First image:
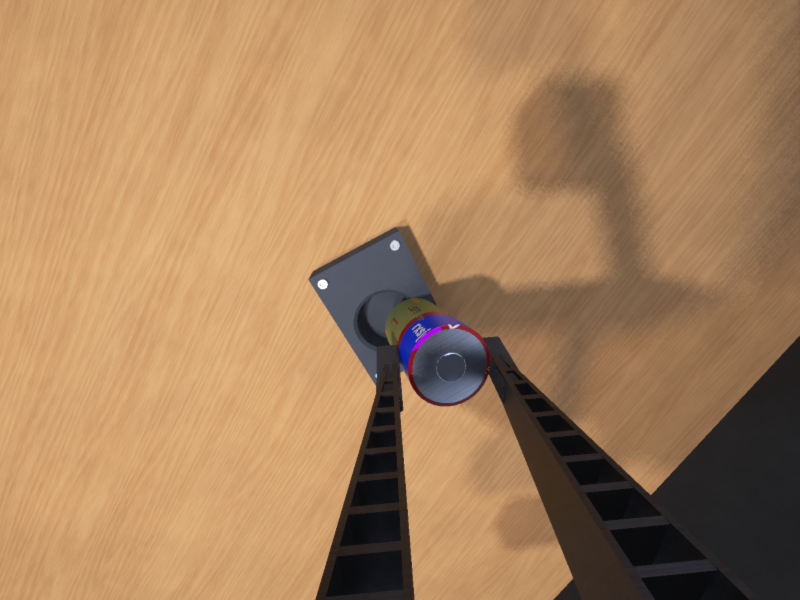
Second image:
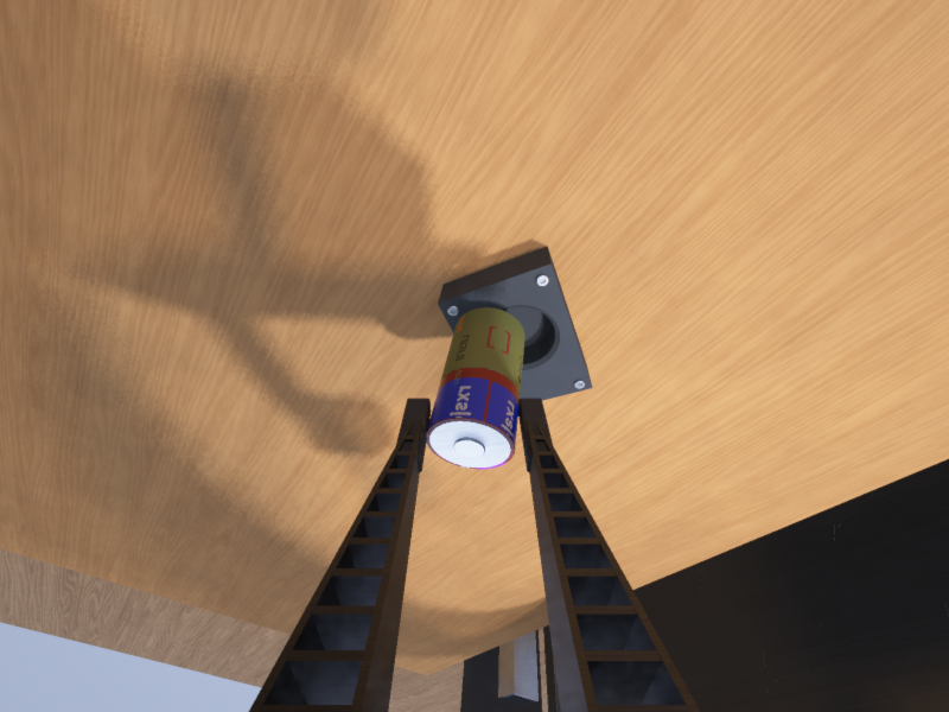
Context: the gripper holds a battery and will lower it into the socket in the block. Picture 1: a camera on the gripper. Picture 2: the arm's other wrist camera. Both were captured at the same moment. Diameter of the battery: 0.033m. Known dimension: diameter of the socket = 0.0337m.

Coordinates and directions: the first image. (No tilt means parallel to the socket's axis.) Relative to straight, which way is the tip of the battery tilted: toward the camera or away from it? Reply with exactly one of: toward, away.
away
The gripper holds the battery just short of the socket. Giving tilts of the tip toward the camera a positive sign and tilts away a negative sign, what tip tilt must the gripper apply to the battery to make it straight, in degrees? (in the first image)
+6.7°
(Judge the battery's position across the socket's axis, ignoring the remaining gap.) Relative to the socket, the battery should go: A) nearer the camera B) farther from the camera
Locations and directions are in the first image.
A
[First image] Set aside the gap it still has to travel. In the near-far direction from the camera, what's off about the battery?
It's too far from the camera.
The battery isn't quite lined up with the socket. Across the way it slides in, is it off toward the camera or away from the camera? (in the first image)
away
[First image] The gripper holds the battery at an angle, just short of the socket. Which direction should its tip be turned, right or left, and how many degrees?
Right, 6.0 degrees
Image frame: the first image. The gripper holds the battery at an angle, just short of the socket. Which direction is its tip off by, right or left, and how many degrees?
Left, 6.0 degrees
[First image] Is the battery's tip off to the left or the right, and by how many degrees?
The left, 6.0°
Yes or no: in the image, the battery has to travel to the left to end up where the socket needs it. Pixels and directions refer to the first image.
Yes
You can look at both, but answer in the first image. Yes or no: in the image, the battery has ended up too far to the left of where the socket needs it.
No
